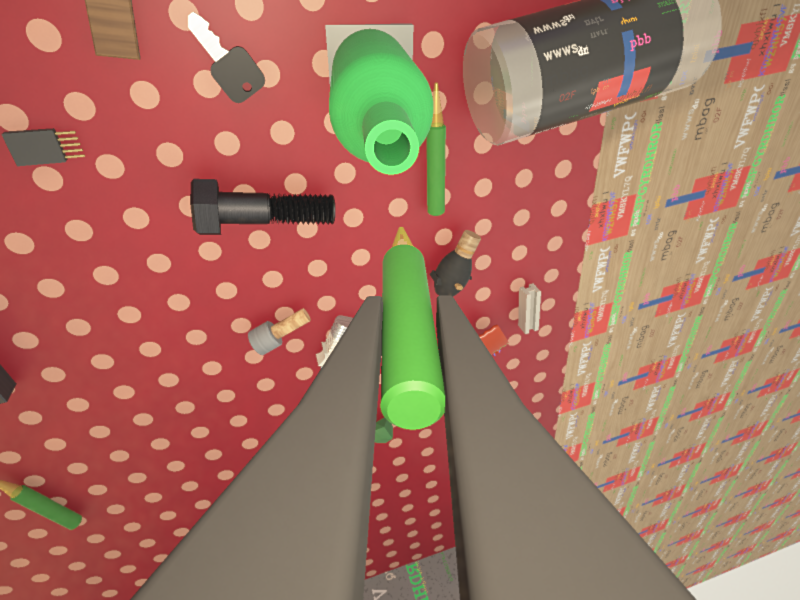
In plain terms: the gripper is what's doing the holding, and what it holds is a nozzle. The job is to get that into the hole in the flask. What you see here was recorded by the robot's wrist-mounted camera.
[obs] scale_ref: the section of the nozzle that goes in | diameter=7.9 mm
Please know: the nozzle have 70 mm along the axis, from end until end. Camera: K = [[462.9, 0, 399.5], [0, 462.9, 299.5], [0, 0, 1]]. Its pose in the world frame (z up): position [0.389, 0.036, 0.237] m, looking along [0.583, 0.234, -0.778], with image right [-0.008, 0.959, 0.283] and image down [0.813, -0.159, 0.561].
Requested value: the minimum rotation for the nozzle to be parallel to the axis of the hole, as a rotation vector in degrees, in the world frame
[-4, 4, 1]

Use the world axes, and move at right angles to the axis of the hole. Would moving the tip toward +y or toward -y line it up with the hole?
-y

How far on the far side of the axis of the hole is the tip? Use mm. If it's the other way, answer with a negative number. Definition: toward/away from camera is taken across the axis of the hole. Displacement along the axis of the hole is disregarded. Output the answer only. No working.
+18.9

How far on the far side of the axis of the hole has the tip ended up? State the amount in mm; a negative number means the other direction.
+18.9

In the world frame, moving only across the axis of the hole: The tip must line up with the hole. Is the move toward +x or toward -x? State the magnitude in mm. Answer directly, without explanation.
19.1 mm -x

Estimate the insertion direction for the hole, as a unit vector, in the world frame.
[0.00, 0.18, -0.98]

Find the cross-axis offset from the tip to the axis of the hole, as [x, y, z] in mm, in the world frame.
[-19.1, -1.4, -0.3]

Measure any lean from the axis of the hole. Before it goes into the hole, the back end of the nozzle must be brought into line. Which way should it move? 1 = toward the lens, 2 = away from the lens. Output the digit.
2

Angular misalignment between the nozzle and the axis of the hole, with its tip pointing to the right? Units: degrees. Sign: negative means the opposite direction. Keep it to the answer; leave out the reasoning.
+3

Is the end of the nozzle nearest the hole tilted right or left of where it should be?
right

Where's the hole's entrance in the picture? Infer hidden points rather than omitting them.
[392, 148]

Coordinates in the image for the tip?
[401, 229]

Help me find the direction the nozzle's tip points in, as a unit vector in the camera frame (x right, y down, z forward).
[-0.03, -0.52, 0.85]

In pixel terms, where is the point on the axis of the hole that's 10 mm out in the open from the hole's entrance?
[395, 160]

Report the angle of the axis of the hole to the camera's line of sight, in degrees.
18

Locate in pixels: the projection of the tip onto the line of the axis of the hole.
[396, 162]

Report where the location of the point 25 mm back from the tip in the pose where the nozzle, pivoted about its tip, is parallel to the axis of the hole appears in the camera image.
[412, 277]

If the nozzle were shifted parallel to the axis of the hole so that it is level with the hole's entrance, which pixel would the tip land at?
[397, 211]
